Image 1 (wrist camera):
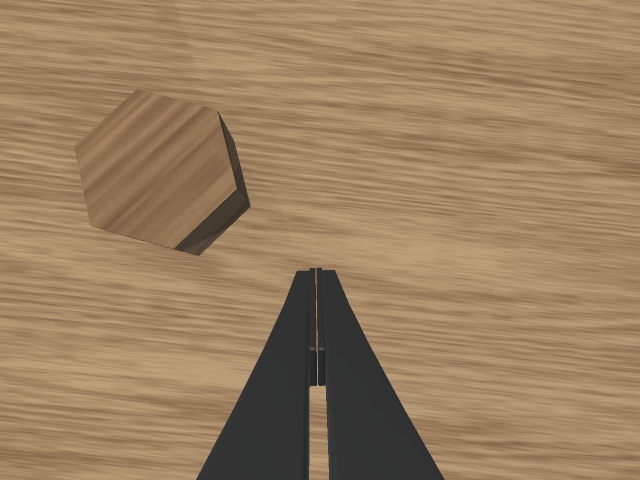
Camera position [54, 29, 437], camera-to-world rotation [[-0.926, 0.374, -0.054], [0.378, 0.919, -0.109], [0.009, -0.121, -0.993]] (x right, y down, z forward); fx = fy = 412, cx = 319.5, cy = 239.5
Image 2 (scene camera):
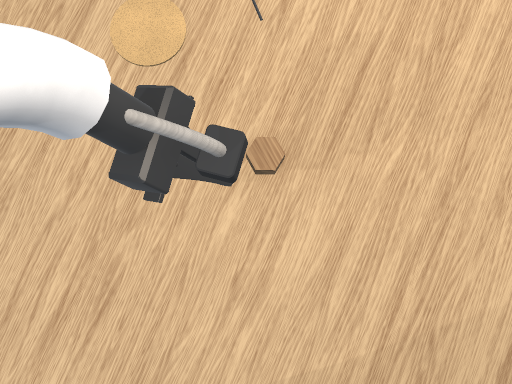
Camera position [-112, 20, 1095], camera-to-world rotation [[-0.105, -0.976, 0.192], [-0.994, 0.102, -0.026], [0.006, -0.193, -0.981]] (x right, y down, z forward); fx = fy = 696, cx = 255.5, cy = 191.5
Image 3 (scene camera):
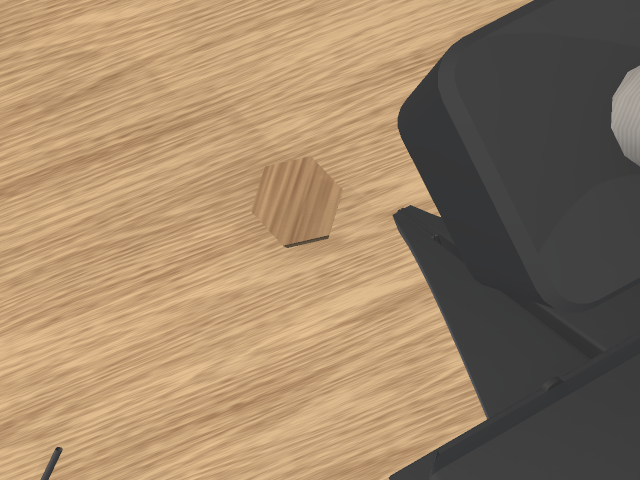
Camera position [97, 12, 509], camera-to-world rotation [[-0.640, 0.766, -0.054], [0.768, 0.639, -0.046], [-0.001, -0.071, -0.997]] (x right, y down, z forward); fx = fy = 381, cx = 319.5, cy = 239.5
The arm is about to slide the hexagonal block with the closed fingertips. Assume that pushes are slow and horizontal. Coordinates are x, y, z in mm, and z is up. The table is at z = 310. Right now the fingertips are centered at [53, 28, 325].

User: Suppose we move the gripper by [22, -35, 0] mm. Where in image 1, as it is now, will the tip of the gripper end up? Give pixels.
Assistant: [193, 196]

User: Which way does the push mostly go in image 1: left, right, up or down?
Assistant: left

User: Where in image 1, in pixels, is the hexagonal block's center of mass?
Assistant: [170, 178]

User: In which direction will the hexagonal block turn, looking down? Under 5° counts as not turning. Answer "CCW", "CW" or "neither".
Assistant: neither
